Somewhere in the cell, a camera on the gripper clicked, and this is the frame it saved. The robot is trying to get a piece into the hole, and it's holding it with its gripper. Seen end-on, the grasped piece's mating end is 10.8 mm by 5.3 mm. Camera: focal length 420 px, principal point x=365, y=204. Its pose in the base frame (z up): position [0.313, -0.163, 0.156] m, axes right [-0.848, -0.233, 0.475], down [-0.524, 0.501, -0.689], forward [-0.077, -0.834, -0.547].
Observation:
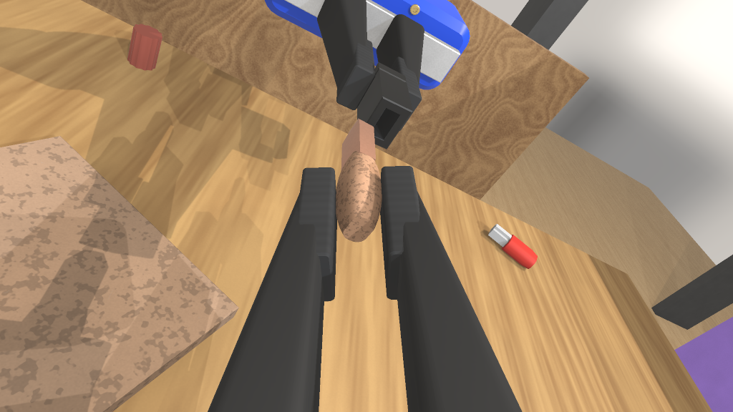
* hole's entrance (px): x=384, y=124
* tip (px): x=357, y=126
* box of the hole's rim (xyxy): [369, 108, 400, 140]
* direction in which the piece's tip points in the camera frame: [-0.02, -0.68, 0.74]
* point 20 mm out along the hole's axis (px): x=388, y=159
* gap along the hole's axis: 3 mm
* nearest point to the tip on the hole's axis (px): x=385, y=129
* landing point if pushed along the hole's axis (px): x=357, y=121
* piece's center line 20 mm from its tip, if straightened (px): x=358, y=162
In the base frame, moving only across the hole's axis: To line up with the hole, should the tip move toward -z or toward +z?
+z
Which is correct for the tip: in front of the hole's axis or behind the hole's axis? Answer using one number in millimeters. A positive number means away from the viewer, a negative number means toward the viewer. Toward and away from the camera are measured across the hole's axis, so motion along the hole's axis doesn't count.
-2
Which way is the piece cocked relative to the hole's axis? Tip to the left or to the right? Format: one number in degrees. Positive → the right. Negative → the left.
0
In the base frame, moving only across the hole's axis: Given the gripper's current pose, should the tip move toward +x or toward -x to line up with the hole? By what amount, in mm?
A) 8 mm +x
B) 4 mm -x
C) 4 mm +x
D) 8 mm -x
D
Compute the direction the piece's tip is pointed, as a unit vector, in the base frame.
[0.32, -0.95, 0.05]
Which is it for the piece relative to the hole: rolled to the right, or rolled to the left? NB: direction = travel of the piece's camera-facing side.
right
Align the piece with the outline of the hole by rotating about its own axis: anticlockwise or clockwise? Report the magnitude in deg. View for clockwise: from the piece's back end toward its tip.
3° anticlockwise
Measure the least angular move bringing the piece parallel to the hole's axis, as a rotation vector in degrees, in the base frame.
[1, 0, 0]
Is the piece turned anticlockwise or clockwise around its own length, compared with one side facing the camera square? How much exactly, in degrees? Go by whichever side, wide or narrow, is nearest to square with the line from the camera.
32° clockwise
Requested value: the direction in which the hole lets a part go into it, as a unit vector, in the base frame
[0.32, -0.95, 0.04]
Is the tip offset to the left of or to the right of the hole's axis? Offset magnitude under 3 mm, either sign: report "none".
left
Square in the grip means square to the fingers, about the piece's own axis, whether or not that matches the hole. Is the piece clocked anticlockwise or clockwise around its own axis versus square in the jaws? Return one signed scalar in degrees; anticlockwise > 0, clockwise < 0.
-32
